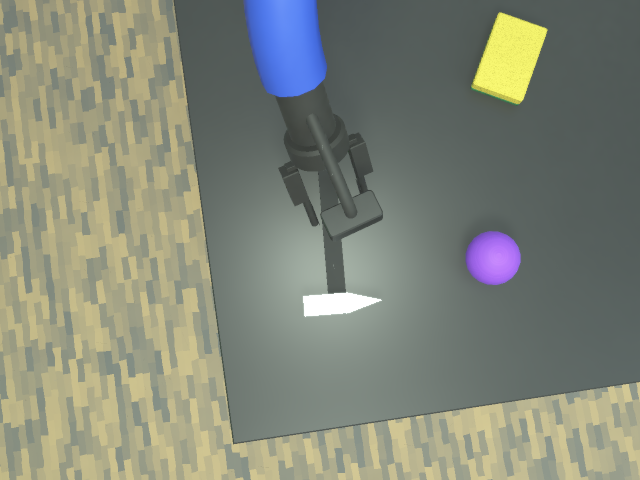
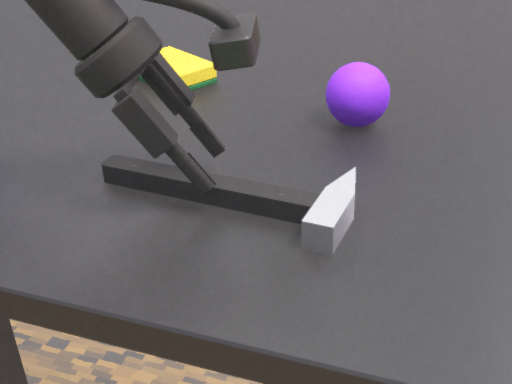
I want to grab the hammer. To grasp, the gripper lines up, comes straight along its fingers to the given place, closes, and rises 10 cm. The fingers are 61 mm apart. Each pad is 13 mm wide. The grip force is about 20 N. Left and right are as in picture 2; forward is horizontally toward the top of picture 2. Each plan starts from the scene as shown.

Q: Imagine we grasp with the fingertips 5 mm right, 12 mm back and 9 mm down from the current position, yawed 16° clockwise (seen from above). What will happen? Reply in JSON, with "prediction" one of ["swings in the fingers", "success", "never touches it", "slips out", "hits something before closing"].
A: {"prediction": "swings in the fingers"}

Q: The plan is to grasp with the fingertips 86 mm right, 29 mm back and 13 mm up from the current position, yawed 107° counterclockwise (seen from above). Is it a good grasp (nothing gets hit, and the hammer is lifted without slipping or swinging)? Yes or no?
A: No

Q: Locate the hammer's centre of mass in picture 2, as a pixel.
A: (316, 209)

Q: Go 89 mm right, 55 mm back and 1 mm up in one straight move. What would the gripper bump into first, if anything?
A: The hammer
